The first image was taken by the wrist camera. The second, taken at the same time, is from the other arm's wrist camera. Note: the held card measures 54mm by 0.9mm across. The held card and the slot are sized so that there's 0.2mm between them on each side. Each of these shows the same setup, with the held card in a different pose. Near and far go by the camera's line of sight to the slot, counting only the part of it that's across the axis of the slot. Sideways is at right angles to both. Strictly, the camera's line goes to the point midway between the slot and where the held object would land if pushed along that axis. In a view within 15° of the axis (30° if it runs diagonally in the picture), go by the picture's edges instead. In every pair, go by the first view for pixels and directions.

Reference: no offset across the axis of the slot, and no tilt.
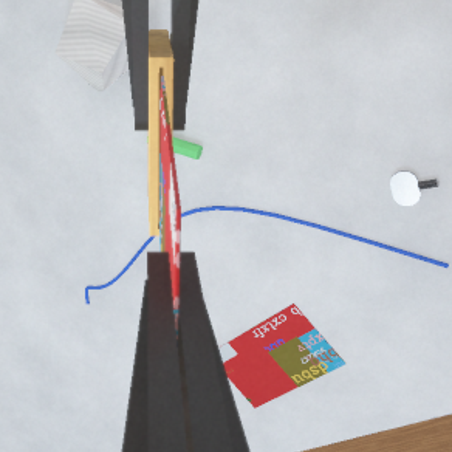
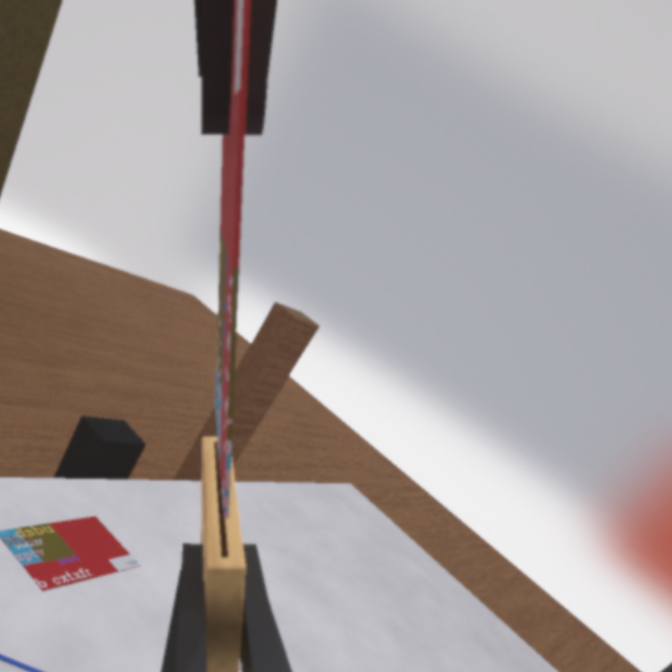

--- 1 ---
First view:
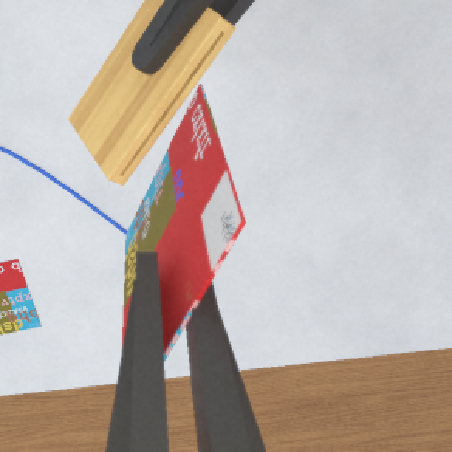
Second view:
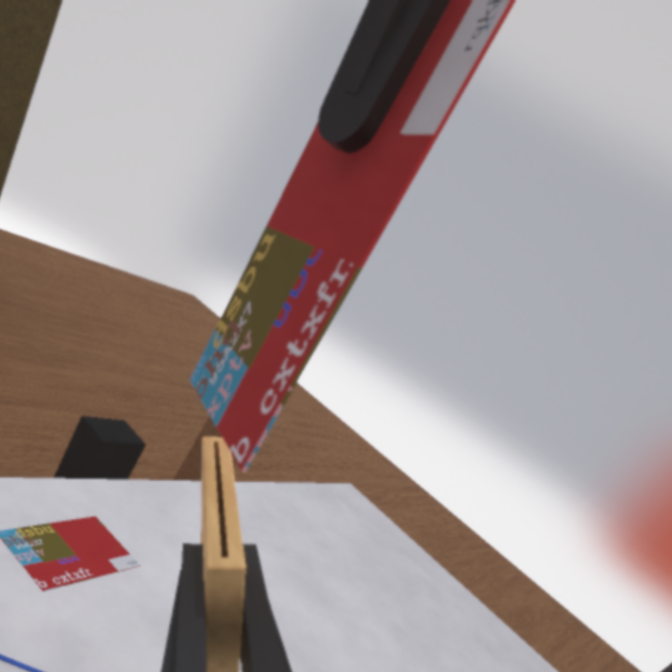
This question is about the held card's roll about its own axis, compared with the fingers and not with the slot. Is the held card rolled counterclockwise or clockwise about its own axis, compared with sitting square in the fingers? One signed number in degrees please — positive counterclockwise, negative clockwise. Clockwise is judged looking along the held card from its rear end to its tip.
-24

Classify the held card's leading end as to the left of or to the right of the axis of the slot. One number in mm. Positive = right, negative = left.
-12.9

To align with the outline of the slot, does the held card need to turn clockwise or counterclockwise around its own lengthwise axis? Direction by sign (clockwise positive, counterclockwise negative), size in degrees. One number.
12

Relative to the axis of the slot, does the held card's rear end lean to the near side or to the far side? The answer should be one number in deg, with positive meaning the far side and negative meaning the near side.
-24

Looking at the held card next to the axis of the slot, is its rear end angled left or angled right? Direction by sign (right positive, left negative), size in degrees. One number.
-11

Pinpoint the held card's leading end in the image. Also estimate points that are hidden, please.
x=161, y=163

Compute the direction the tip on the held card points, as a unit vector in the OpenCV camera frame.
[-0.02, -0.49, 0.87]

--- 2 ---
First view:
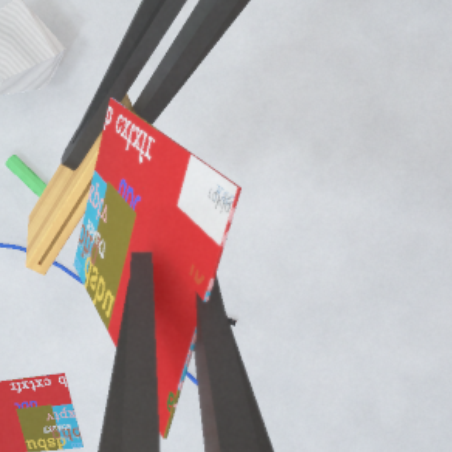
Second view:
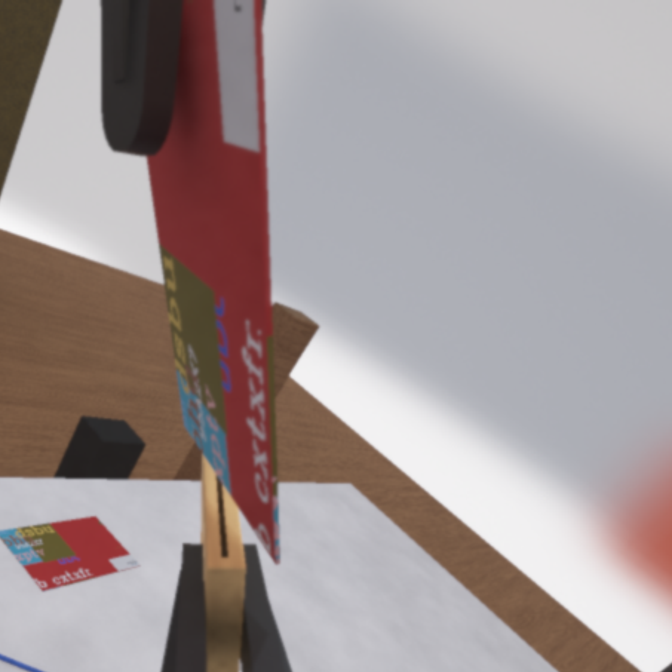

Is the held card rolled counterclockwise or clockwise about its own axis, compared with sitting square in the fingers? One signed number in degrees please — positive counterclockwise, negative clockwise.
-15

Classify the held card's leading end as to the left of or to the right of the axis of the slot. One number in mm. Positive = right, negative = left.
4.1

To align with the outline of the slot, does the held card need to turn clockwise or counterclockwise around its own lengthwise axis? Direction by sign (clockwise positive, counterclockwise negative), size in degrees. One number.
18

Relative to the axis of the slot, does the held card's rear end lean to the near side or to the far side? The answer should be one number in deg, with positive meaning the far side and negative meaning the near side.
-2

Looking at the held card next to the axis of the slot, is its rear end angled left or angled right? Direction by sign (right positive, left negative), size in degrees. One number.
11

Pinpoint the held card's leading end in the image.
x=92, y=184

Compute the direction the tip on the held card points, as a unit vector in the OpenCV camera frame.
[-0.32, -0.38, 0.87]

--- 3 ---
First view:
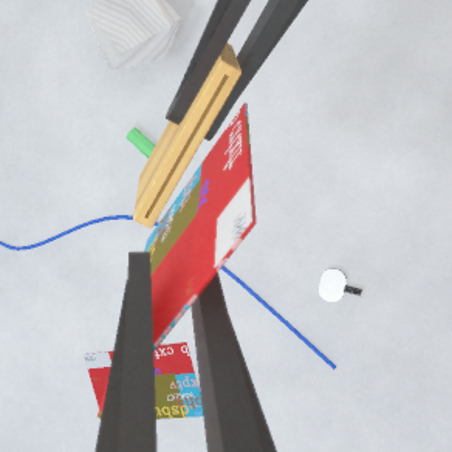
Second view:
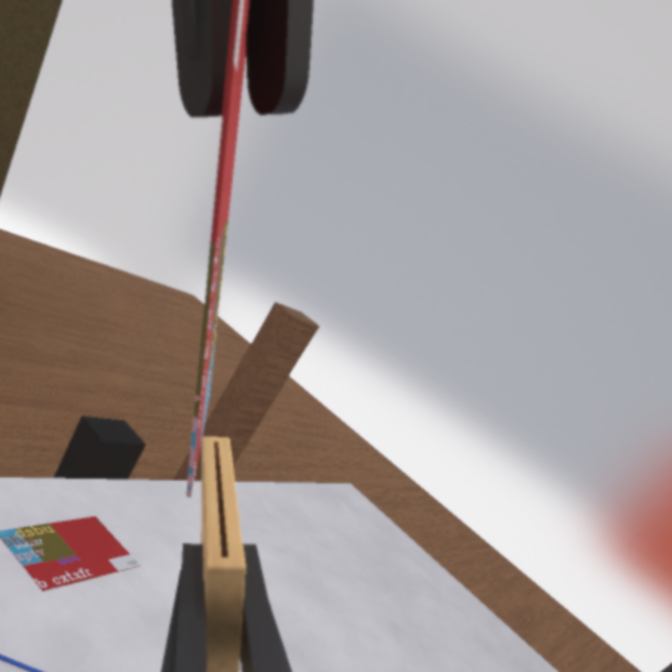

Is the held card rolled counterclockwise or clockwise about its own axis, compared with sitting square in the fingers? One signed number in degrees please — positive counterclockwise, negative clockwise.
-32

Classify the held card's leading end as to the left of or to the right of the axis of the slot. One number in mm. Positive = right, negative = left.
3.0

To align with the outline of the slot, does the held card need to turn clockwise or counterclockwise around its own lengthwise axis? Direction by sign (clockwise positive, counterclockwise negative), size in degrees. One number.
-5

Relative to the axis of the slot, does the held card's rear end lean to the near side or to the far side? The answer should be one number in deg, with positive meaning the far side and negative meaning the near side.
-2

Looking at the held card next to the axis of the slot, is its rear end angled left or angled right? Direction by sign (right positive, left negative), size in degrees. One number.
-4

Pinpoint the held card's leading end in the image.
x=194, y=175

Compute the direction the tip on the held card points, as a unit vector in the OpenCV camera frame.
[0.12, -0.43, 0.89]

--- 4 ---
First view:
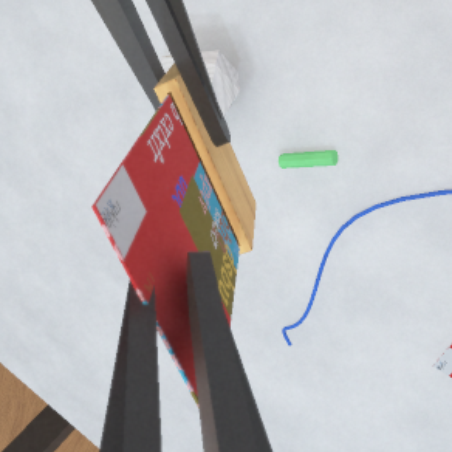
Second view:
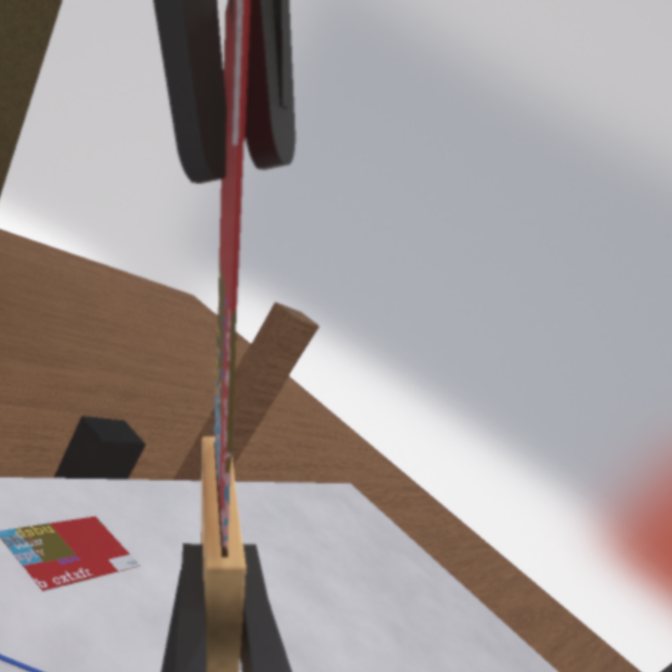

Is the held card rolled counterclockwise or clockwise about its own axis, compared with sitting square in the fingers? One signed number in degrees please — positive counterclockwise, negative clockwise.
26

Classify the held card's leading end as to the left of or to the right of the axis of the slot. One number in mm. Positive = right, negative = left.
0.1

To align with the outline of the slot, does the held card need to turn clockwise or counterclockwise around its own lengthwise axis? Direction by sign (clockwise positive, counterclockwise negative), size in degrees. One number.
0

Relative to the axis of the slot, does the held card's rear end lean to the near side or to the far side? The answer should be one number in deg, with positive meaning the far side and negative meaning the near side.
0

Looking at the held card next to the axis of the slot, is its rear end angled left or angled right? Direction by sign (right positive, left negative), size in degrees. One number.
0

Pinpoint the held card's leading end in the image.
x=204, y=175

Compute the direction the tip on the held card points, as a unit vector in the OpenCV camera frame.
[0.18, -0.43, 0.89]

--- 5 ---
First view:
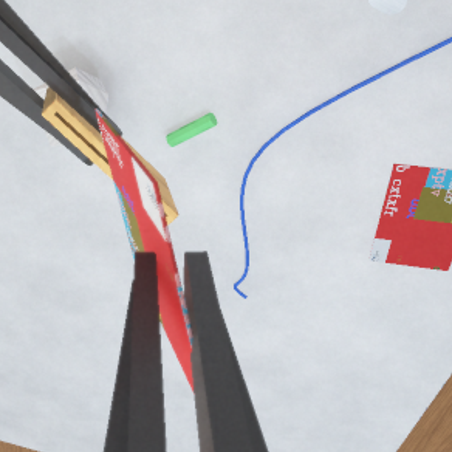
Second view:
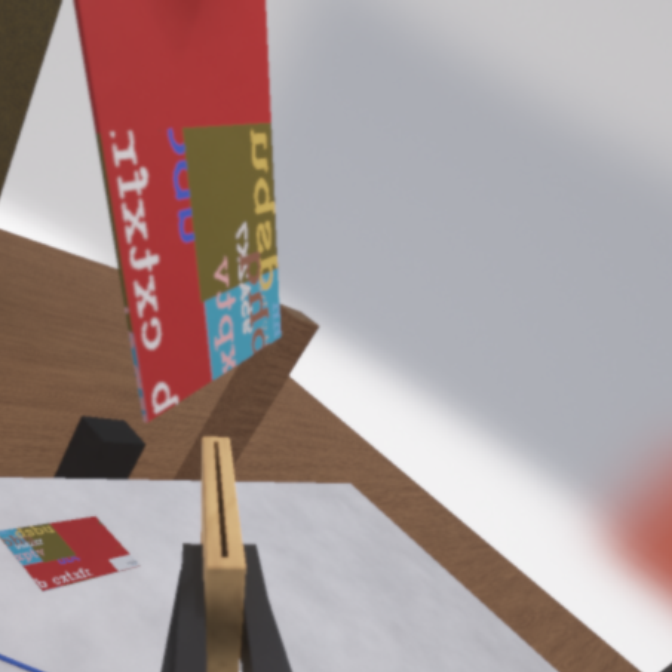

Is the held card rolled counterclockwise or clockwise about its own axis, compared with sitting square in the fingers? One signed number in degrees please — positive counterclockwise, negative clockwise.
13

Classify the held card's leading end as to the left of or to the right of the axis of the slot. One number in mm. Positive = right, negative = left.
0.0

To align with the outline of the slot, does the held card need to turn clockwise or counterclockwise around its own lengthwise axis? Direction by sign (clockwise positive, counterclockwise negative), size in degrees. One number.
-32

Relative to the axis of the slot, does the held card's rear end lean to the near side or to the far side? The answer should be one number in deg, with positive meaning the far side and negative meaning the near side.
-4

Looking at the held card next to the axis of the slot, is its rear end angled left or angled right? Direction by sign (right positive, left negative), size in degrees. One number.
6

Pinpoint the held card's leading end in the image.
x=118, y=193

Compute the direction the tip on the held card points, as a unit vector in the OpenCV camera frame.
[-0.20, -0.34, 0.92]
